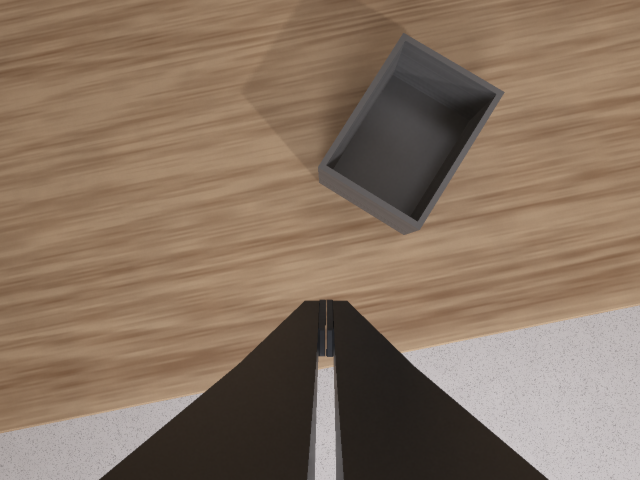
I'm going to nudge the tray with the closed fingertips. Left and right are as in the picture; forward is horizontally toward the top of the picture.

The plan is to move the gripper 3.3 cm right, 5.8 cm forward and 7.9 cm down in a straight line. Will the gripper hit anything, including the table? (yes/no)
no
